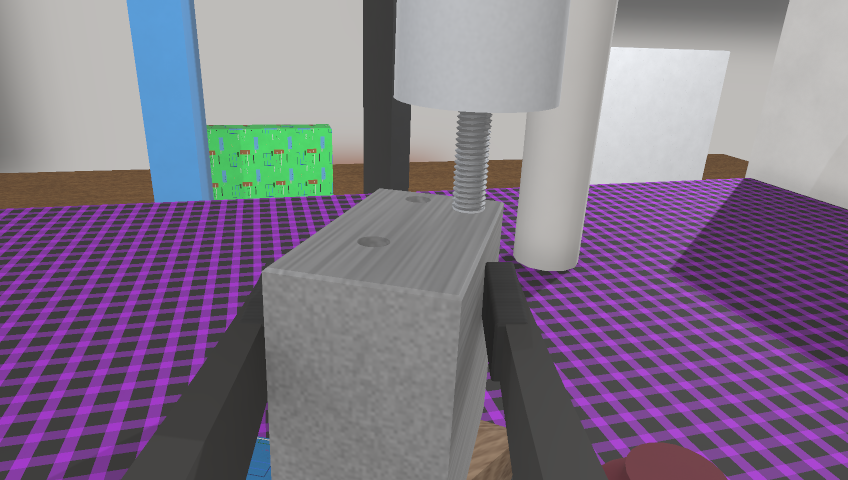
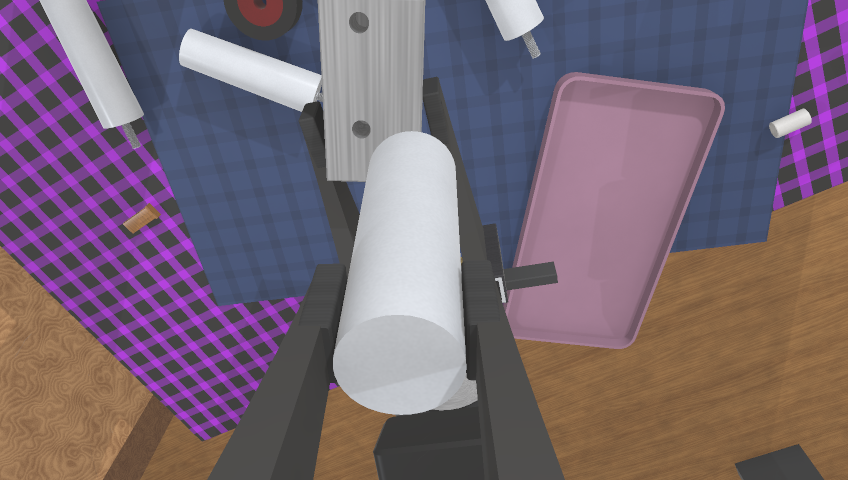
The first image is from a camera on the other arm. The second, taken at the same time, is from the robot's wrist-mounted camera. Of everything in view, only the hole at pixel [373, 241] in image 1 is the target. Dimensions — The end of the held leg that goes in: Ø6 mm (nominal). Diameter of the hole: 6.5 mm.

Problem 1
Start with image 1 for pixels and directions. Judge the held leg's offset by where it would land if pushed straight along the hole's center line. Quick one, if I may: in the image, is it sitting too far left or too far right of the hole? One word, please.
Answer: right

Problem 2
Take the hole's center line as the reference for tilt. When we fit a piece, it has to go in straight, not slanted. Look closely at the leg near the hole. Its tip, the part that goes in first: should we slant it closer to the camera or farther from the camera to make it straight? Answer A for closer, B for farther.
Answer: A

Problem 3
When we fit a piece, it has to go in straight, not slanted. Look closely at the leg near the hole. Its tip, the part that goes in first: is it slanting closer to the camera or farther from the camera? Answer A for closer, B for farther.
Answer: B

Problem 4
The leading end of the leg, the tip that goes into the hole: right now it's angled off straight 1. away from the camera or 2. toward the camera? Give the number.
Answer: 1

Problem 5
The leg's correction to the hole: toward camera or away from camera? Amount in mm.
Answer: Away from camera, 8 mm.
